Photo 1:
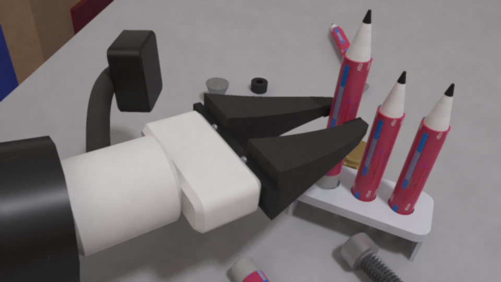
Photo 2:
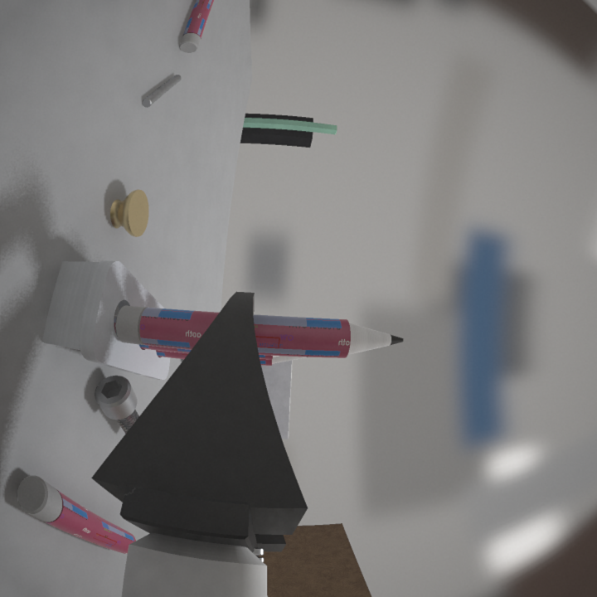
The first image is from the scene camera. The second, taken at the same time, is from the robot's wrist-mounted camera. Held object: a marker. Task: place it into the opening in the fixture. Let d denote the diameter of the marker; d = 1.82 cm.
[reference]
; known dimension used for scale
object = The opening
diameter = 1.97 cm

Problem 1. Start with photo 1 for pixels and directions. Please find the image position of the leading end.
[325, 181]
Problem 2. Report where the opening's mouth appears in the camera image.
[327, 180]
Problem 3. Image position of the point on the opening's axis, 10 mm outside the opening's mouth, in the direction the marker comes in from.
[330, 171]
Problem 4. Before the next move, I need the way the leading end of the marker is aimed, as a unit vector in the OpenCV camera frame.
[-0.08, 0.78, 0.62]
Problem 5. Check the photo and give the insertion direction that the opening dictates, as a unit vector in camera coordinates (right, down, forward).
[-0.08, 0.78, 0.62]
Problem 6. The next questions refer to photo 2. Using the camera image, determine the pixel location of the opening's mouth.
[123, 319]
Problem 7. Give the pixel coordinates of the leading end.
[123, 323]
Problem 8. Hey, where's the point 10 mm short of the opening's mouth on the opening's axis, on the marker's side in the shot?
[140, 321]
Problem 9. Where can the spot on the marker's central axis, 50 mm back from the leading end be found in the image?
[219, 332]
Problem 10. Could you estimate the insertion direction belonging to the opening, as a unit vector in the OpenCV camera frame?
[-0.99, -0.06, -0.09]
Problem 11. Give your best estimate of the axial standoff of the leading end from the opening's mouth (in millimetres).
1.0 mm
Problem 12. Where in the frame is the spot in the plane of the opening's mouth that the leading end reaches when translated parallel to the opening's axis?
[121, 323]
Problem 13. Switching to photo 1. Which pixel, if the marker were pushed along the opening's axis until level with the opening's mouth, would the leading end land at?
[325, 182]
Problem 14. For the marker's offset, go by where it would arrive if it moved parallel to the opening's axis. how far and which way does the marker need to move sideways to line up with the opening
1.3 mm right
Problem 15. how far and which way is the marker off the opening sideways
1.3 mm left
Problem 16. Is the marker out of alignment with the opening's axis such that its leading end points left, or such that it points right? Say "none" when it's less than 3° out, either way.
none
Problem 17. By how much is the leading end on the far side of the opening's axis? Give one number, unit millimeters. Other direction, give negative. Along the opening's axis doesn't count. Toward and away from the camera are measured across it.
-2.3
